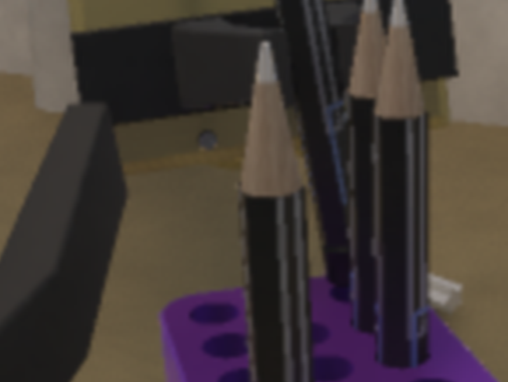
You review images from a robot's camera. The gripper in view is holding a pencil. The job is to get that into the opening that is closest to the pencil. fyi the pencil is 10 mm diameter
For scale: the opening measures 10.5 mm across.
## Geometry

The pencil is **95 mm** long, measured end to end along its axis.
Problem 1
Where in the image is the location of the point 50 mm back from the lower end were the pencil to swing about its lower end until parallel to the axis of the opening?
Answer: (344, 44)
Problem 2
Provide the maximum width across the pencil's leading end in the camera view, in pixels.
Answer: 38 px
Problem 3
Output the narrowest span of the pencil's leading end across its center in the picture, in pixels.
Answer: 16 px
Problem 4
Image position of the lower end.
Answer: (350, 278)
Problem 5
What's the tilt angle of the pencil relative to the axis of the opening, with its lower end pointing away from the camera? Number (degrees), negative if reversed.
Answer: 2
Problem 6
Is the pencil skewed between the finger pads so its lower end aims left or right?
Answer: Right
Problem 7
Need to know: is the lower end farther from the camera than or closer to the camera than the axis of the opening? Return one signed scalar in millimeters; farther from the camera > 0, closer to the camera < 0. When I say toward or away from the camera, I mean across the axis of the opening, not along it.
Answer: 1.3
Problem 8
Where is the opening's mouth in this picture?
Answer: (353, 292)
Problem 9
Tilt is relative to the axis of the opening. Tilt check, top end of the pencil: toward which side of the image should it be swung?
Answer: Right
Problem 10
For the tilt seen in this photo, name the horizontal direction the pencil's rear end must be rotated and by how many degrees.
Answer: Right, 8°
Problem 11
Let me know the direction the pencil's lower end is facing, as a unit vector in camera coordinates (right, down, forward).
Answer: [0.15, 0.94, 0.31]
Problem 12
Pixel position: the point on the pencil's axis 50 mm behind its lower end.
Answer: (308, 49)
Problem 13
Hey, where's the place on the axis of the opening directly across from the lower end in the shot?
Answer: (353, 281)
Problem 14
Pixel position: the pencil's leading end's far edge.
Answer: (350, 270)
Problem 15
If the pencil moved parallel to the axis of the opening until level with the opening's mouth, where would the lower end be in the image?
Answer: (350, 290)
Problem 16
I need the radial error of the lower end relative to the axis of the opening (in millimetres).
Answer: 1.4 mm
